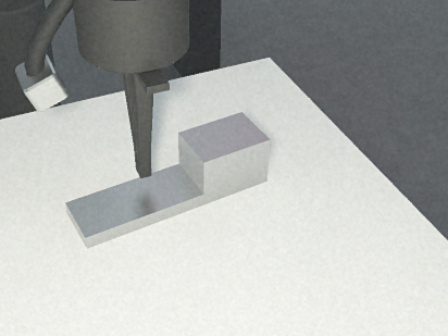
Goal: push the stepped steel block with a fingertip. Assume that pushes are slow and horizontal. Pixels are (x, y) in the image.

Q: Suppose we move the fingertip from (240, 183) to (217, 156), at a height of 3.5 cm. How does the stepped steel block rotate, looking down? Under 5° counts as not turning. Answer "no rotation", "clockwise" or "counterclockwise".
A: counterclockwise
